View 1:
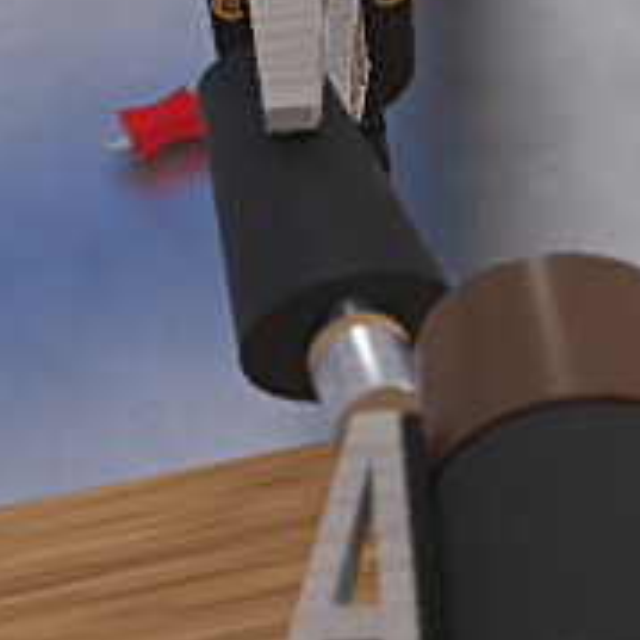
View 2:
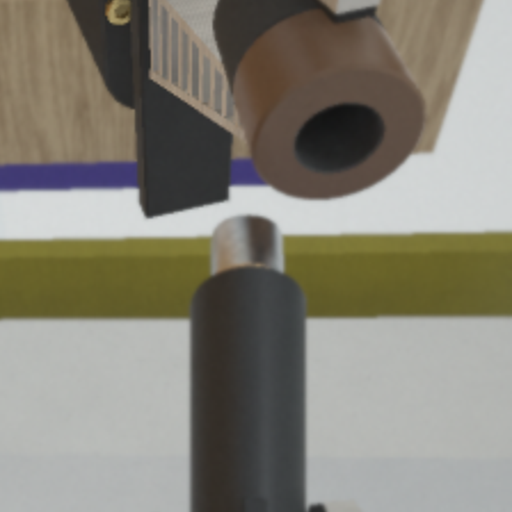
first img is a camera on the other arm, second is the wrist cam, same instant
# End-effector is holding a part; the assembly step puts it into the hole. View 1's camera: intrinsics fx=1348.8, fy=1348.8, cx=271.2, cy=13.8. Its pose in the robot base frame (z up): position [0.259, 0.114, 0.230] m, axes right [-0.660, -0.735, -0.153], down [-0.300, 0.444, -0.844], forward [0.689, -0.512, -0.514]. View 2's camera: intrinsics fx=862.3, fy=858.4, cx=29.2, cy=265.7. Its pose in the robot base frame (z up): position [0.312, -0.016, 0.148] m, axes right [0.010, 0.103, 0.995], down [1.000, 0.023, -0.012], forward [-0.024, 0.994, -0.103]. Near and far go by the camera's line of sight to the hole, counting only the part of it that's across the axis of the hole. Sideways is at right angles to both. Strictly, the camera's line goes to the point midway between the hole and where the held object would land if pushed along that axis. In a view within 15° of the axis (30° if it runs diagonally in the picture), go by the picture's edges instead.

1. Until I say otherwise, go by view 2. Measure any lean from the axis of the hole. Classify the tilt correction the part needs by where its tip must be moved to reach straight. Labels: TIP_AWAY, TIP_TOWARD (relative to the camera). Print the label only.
TIP_AWAY
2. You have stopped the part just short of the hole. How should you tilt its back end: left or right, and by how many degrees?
Right, 12.9°
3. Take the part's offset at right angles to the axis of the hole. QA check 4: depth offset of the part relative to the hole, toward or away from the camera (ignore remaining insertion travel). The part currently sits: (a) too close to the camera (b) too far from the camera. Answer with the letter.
b
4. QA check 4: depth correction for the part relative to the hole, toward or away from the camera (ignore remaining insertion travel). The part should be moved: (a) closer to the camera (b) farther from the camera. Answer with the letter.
a
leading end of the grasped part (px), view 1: [384, 427]
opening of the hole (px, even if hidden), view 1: [550, 343]
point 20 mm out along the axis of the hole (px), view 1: [504, 127]
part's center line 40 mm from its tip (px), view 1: [276, 128]
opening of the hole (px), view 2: [338, 139]
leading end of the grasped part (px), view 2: [246, 233]
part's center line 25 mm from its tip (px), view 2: [247, 463]
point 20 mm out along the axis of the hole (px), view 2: [405, 293]
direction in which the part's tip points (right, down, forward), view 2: [0.13, -0.84, 0.52]
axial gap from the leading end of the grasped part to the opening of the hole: 1.0 mm
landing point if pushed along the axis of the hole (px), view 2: [245, 226]
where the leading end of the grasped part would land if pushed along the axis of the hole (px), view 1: [385, 440]
